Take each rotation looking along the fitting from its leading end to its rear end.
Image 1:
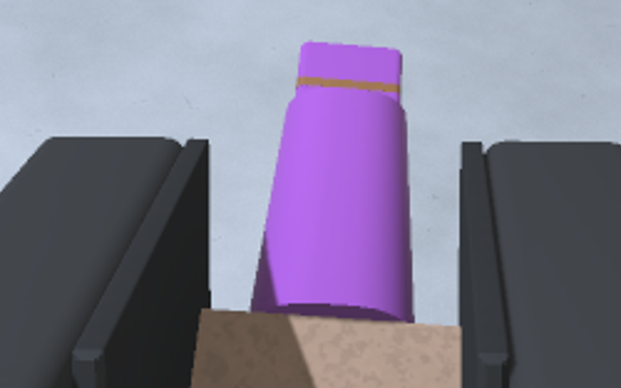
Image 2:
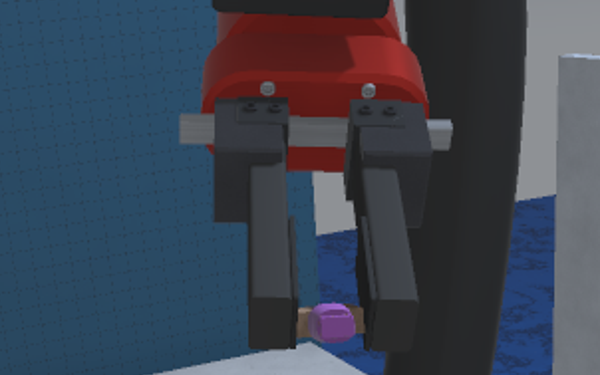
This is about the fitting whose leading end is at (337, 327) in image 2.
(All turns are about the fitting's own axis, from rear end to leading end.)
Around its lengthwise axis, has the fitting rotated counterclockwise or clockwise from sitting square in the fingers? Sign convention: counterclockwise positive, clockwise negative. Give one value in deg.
6
